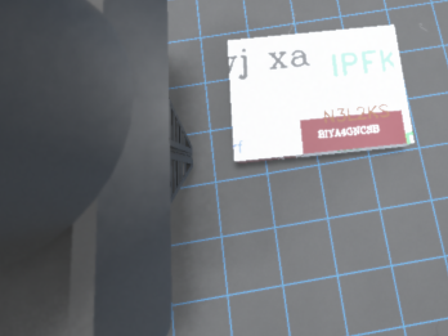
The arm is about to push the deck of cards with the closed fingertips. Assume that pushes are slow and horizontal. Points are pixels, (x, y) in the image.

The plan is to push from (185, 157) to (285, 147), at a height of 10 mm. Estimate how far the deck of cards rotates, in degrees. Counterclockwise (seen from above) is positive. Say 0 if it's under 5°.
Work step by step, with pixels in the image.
In the image, it goes mostly right.
The center of mass is at (317, 94).
The push's line passes below the center of mass.
Pushing right, below the center of mass, turns it counterclockwise.
Answer: 14
